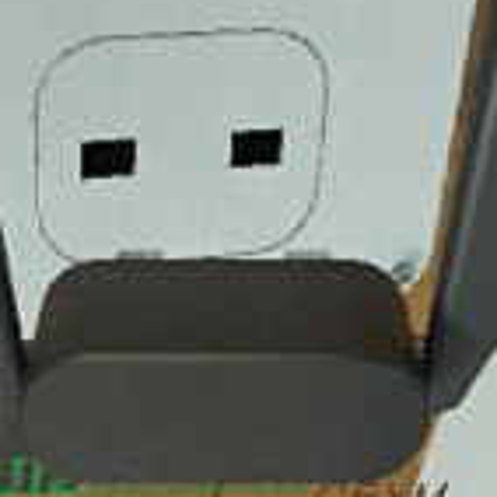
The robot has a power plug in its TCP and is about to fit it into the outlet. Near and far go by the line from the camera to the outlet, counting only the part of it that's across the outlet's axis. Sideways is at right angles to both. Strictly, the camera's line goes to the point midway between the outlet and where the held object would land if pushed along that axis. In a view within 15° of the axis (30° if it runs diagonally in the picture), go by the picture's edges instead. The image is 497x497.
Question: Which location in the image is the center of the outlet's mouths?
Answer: [183, 153]

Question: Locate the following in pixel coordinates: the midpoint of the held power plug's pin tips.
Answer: [224, 262]

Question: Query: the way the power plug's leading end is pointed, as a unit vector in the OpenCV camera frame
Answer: [0.00, -0.61, 0.79]

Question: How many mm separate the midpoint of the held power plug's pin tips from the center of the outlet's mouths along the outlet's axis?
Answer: 23 mm

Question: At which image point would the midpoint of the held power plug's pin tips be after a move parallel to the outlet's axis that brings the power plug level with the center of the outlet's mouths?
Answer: [180, 187]

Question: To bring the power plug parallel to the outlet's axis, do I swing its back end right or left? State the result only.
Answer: Right

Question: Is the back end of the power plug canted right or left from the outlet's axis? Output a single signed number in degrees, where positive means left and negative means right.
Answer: 11.8

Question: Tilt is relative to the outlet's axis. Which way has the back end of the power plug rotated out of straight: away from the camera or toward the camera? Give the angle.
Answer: Toward the camera, 12.5°

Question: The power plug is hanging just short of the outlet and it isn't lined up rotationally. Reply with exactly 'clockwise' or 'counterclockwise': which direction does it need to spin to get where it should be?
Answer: clockwise

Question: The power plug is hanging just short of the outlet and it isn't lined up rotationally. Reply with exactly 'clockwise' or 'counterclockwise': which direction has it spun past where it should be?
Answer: counterclockwise

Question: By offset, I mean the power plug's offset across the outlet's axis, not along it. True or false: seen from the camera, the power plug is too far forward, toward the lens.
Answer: False

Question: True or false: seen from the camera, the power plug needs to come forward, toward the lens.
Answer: True

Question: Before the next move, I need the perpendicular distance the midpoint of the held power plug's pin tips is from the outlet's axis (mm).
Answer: 5

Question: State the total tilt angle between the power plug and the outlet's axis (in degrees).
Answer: 17.1
